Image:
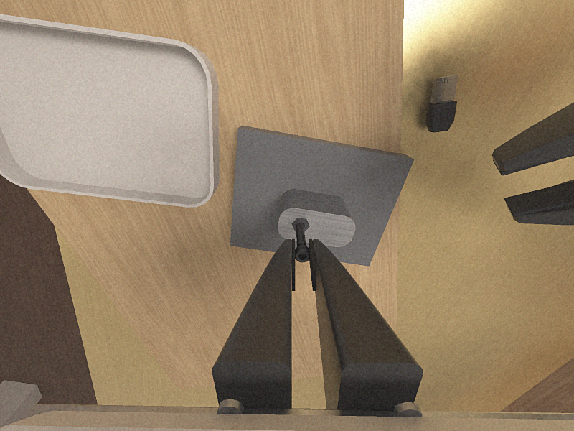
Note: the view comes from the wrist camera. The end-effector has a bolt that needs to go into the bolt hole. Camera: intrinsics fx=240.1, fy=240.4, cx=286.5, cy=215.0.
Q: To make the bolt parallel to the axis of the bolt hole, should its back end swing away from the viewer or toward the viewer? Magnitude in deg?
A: Away, 5 degrees
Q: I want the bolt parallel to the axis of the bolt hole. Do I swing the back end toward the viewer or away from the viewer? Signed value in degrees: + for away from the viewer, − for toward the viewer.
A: +5
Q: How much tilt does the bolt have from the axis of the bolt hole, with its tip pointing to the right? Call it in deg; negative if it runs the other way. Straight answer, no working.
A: -1
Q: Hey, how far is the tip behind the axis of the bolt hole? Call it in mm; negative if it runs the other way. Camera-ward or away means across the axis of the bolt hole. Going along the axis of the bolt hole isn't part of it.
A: -4
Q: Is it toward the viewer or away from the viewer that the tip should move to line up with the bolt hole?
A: Away
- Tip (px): x=299, y=225
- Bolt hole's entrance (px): x=300, y=225
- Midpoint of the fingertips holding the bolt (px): x=301, y=247
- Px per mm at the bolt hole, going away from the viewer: 1.3
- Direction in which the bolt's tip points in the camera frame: [0.01, -0.38, 0.92]
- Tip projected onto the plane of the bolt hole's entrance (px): x=299, y=221
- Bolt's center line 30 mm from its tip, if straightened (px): x=301, y=254
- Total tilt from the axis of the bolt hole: 6 degrees
